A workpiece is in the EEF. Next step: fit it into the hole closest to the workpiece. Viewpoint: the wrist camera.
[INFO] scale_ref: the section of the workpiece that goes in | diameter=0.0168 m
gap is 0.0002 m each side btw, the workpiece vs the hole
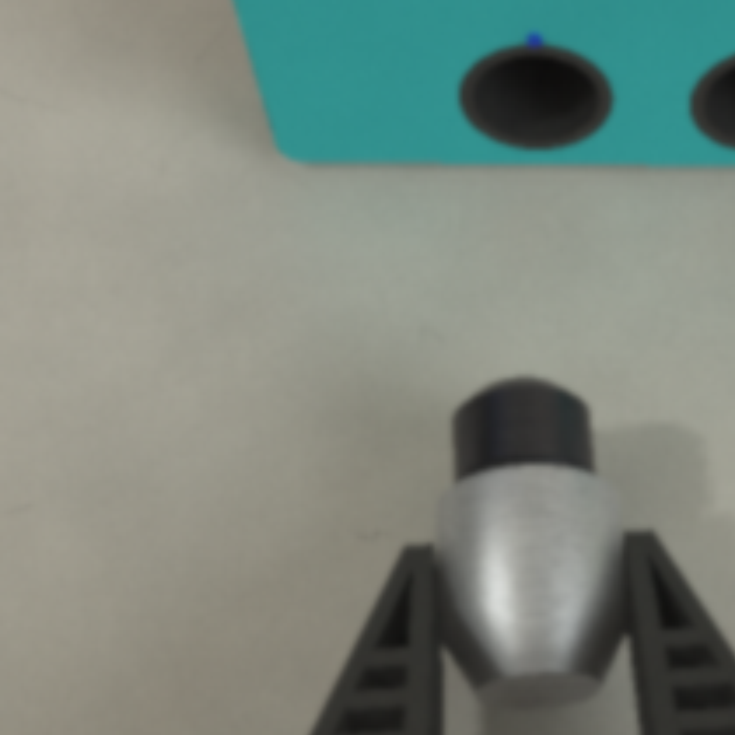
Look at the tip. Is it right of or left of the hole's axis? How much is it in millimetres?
1.1 mm left
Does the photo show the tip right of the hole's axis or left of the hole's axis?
left
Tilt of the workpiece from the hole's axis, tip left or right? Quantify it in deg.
4° left
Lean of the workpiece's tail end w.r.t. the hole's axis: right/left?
right
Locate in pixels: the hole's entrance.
(536, 99)
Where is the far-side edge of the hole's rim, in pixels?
(534, 141)
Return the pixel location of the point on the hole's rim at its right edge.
(599, 102)
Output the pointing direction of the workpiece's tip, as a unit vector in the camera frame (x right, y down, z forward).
[-0.07, -0.90, 0.42]
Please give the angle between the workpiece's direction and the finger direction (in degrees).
24
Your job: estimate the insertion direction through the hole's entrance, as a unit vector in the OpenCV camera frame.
[0.00, -0.91, 0.42]
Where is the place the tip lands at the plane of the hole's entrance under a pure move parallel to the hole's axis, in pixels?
(527, 103)
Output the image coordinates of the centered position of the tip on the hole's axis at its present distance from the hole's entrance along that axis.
(529, 398)
